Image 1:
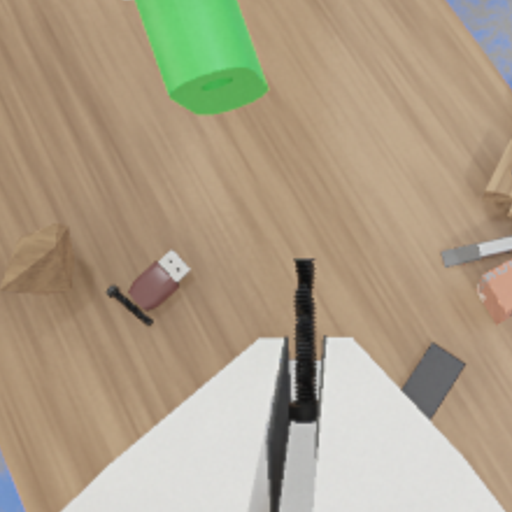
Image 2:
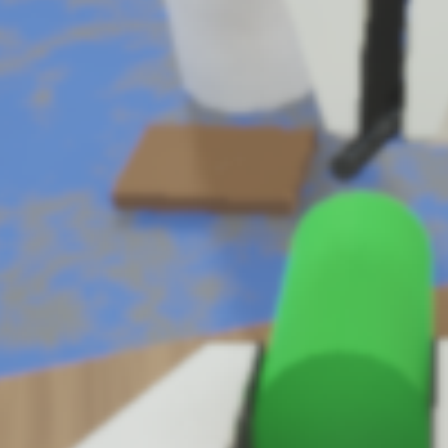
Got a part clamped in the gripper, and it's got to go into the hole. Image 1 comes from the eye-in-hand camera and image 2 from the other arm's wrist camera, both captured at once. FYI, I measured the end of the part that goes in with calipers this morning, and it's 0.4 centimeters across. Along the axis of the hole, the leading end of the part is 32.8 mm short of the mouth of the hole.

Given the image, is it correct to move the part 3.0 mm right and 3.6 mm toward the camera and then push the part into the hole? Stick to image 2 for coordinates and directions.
Not yet. Swing the part's rear end 18° left and 4° away from the camera, pivoting on its tip. Then make that move, and slide it straight in.
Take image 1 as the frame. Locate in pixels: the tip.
[304, 258]
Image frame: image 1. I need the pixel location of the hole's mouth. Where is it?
[217, 83]
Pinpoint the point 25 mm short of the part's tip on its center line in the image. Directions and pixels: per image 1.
[306, 404]
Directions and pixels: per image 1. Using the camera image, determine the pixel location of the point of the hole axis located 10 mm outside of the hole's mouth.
[237, 139]
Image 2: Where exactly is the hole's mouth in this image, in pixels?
[354, 259]
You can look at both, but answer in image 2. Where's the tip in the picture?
[342, 169]
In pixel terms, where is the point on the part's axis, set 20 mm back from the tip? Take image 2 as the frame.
[396, 116]
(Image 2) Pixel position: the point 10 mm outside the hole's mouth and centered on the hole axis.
[359, 220]
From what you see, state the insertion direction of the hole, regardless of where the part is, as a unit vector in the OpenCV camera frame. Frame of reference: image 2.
[0.03, 0.33, -0.94]
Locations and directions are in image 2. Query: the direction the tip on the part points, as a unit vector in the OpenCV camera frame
[-0.30, 0.33, -0.89]
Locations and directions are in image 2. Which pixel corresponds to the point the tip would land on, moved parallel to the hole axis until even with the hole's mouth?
[322, 284]
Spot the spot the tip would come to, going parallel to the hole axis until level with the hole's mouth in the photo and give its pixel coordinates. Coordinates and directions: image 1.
[240, 80]
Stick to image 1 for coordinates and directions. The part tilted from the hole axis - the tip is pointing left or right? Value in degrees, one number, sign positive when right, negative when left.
19
